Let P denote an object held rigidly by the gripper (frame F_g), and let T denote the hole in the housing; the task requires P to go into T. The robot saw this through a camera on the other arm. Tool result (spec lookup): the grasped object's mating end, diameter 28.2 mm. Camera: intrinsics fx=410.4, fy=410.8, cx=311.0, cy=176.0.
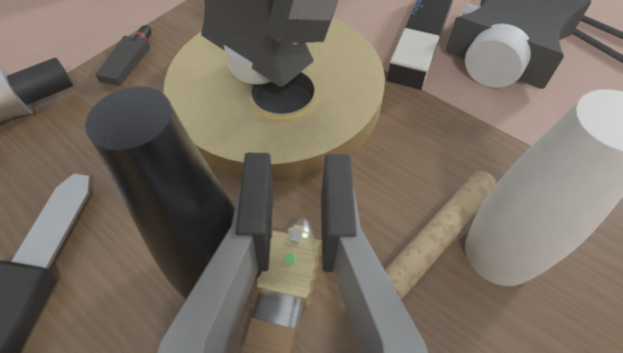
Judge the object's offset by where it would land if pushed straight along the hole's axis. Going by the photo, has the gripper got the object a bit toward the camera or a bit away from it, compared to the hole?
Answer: A bit away from the camera, 15.5 mm.
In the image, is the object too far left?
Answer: Yes
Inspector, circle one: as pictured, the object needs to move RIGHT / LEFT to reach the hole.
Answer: Right
